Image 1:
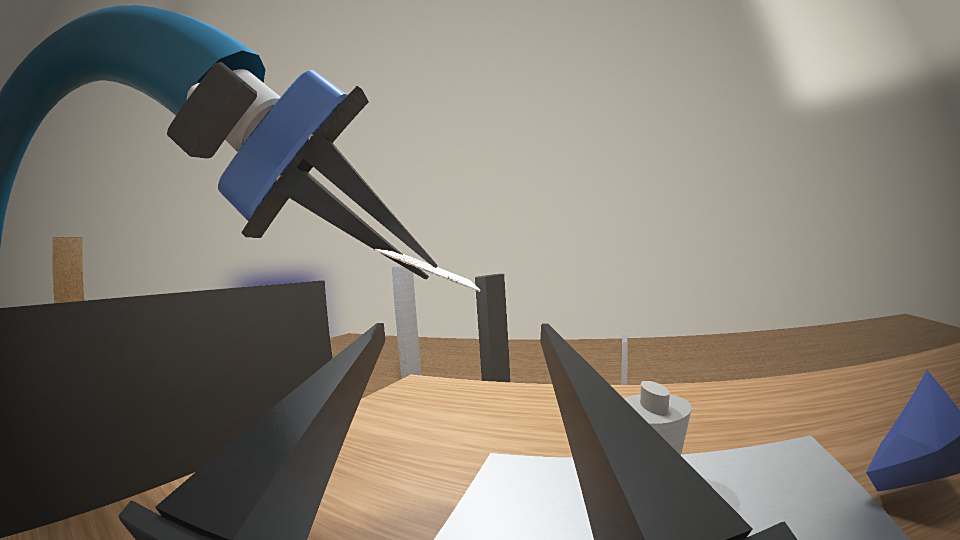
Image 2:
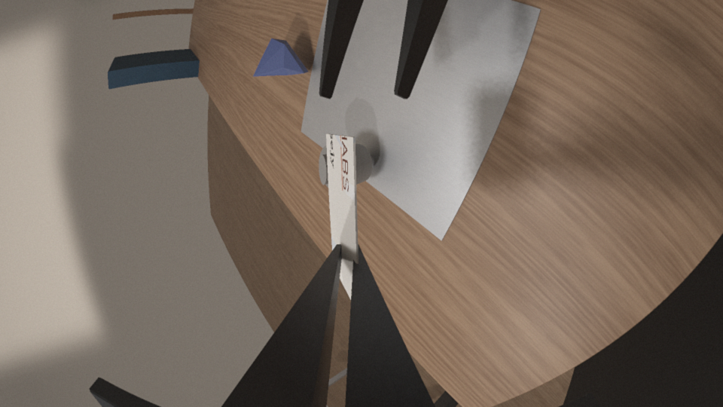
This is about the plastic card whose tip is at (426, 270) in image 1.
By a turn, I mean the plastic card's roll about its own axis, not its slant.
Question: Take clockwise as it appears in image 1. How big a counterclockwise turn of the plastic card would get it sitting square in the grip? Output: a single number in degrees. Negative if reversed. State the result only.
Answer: -18
